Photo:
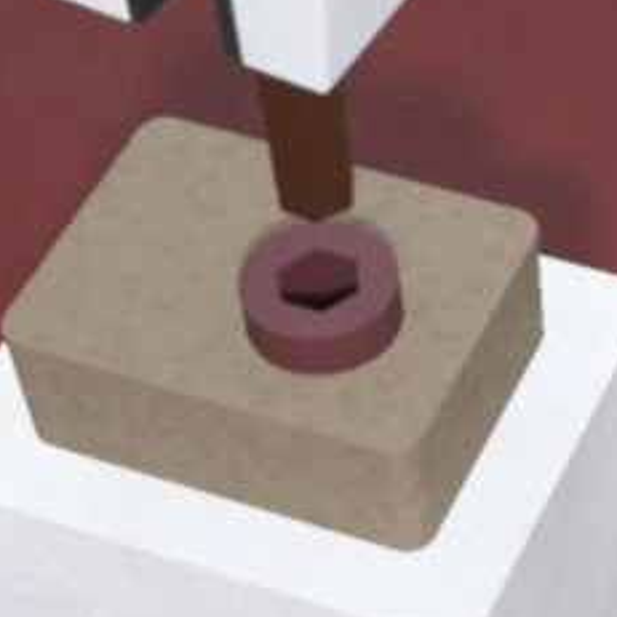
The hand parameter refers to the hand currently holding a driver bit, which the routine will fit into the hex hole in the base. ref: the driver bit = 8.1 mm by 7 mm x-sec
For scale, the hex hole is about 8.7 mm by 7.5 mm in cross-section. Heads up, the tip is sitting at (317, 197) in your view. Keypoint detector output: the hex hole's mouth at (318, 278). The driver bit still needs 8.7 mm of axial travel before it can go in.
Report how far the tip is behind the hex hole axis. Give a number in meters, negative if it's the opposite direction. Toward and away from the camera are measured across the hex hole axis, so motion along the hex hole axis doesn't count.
0.0021
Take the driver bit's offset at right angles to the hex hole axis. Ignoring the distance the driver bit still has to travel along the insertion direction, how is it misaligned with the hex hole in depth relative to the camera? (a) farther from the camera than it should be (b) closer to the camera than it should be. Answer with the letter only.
a
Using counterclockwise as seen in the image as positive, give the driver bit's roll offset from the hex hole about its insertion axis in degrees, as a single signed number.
-6
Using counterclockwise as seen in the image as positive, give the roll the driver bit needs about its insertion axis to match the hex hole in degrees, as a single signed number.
6
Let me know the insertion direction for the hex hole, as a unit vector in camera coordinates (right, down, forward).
[0.01, 0.58, 0.81]
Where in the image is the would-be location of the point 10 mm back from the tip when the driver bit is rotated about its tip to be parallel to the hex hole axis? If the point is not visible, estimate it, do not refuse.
(304, 118)
